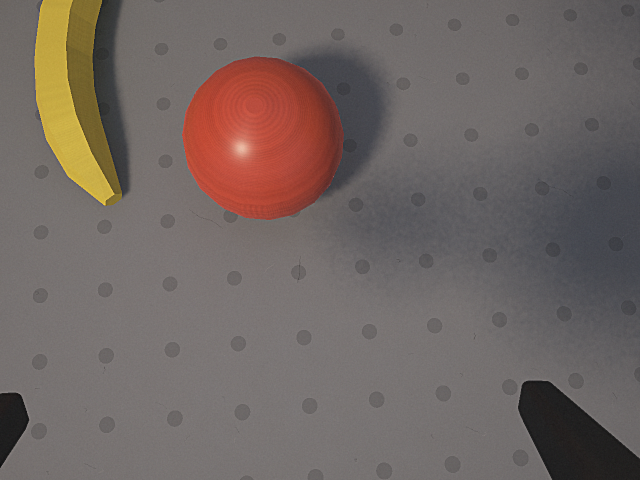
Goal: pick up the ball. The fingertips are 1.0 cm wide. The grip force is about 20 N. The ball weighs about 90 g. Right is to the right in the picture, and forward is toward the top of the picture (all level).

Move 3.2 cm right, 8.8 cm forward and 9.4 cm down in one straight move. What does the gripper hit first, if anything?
The ball
